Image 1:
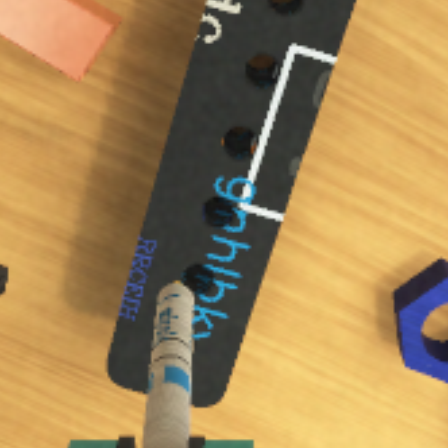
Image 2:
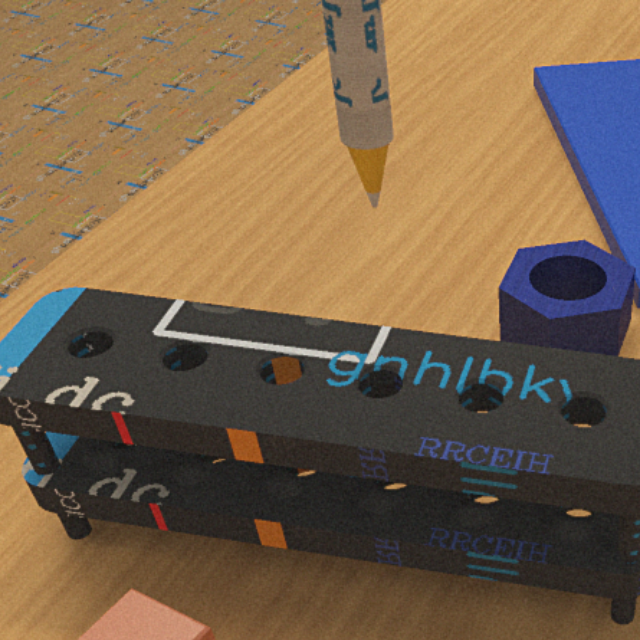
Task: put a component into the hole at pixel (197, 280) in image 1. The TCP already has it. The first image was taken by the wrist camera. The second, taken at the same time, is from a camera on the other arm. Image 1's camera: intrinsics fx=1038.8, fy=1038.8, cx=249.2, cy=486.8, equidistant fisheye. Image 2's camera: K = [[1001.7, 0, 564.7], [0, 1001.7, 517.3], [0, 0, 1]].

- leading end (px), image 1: [177, 282]
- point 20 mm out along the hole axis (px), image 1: [193, 308]
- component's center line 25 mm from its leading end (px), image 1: [174, 326]
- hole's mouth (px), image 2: [481, 394]
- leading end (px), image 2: [375, 206]
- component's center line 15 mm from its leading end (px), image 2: [363, 109]
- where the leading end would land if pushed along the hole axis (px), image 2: [400, 408]
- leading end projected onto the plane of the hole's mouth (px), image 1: [187, 227]
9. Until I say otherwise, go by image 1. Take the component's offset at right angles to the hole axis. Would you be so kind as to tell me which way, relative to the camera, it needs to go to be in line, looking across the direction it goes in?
Away from the camera
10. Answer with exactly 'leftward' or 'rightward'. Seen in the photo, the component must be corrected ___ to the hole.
rightward
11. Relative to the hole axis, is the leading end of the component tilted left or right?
left
